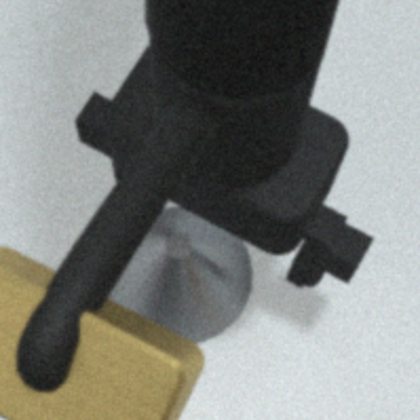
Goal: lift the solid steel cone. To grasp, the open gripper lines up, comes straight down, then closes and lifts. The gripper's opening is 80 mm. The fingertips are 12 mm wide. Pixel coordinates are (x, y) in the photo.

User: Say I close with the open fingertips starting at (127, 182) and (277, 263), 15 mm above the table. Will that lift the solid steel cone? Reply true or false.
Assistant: false
